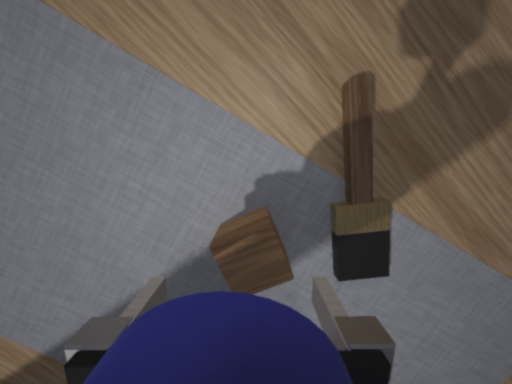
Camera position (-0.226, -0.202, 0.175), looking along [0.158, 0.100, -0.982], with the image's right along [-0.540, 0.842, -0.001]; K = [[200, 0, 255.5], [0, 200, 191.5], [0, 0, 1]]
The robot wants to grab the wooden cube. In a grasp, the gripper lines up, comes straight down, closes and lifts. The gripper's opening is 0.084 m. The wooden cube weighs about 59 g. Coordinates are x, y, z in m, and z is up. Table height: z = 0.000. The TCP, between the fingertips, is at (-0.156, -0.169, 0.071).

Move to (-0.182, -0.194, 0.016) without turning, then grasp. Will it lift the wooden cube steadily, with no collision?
No

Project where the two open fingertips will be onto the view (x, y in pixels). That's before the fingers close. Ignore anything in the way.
(185, 204) and (287, 204)

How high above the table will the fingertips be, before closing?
0.016 m

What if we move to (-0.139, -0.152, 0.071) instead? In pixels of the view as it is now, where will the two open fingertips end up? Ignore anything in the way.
(179, 322) and (317, 322)

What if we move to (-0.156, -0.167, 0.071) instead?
(170, 289) and (313, 288)

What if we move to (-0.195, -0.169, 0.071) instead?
(200, 235) and (353, 234)

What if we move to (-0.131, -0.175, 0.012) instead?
(176, 261) and (271, 260)
